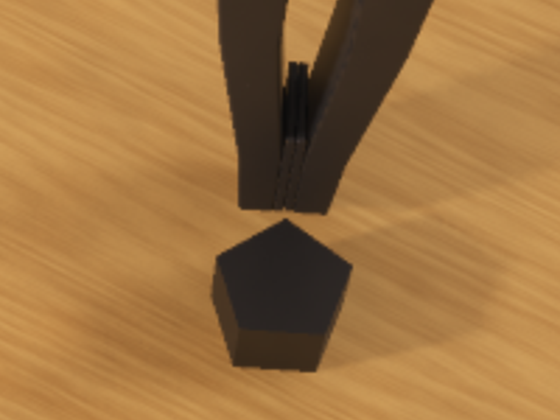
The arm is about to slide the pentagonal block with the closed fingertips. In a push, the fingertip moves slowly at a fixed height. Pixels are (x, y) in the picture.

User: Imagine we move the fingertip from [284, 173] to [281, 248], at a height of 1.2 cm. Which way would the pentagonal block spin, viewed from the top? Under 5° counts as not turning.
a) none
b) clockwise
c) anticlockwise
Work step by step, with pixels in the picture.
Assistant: In the picture, it goes mostly down.
The center of mass is at [280, 299].
The push's line passes through the center of mass.
Pushing down, through the center of mass, slides it with almost no turn.
Answer: a
